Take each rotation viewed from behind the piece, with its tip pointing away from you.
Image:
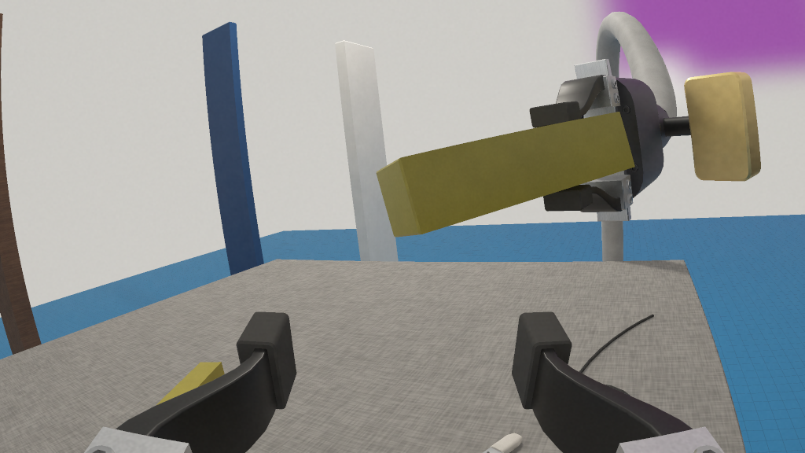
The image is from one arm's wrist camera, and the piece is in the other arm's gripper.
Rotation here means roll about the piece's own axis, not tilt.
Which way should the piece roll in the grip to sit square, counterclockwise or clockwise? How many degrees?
Counterclockwise, 9°

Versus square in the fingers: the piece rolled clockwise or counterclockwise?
Clockwise
